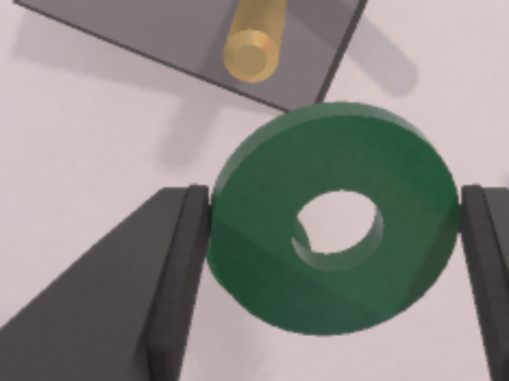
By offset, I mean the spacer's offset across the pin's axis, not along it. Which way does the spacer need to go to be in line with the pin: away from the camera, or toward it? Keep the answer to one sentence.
It needs to go away from the camera.
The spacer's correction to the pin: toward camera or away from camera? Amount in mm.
Away from camera, 2 mm.
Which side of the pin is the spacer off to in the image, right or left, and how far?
Right, 14 mm
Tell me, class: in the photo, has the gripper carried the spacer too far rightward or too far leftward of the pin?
It has carried it too far rightward.
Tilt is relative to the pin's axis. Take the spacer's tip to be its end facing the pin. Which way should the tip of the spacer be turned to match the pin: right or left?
Right
